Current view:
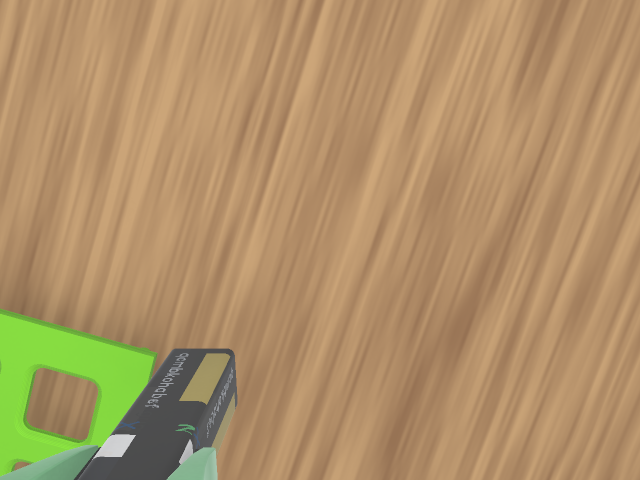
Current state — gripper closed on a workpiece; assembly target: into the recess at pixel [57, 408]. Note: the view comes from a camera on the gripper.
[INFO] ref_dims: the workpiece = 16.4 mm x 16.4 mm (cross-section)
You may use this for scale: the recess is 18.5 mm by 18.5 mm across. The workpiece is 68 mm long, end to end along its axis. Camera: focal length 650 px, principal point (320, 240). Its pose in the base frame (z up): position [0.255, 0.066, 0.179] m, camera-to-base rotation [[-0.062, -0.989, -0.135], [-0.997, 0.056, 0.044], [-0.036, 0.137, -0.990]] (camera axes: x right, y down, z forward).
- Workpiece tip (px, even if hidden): (204, 377)
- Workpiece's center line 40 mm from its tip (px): (155, 467)
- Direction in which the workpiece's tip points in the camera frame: [0.06, -0.23, 0.97]
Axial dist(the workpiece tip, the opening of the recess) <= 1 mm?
No
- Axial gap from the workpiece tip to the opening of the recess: 9.4 mm
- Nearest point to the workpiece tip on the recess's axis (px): (41, 422)
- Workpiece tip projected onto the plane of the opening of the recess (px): (211, 365)
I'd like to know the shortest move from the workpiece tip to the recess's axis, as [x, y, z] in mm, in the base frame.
[-9.8, 43.1, 0.0]
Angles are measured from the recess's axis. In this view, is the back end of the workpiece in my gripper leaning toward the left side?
Yes
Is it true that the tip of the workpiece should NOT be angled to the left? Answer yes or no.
no
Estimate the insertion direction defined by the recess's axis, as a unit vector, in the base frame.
[0.00, 0.00, -1.00]
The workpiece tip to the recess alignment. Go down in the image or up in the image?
Down
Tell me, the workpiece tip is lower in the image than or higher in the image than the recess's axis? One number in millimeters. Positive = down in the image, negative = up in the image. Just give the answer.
-12.4
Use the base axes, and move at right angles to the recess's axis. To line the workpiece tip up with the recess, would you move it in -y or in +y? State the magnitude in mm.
+y, 43.1 mm
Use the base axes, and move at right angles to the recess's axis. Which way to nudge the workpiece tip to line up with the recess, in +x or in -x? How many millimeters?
-x, 9.8 mm
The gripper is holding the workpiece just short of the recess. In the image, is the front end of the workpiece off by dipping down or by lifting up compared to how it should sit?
up
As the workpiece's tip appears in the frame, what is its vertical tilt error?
Tip tilted up
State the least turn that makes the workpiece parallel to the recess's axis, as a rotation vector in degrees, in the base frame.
[2, 5, 0]
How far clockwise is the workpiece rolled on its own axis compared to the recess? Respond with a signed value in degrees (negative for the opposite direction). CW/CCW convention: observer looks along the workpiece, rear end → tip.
-17
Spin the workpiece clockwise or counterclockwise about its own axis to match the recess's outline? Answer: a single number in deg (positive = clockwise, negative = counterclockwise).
17
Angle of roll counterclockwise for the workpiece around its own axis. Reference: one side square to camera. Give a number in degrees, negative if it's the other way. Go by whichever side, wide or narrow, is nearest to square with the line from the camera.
30
